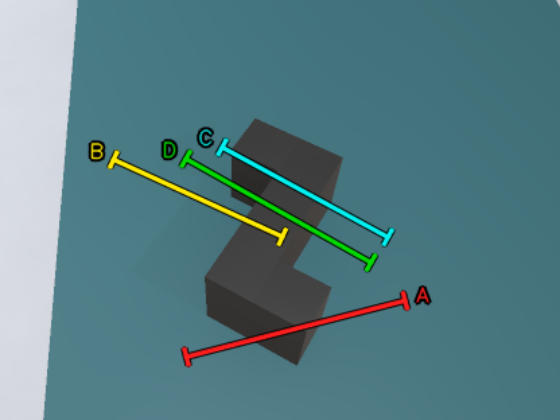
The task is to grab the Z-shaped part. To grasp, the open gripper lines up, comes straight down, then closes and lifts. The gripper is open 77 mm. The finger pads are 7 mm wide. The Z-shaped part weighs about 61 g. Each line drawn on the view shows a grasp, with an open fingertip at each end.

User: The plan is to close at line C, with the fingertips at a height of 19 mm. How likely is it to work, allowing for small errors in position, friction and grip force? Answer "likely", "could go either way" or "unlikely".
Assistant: likely
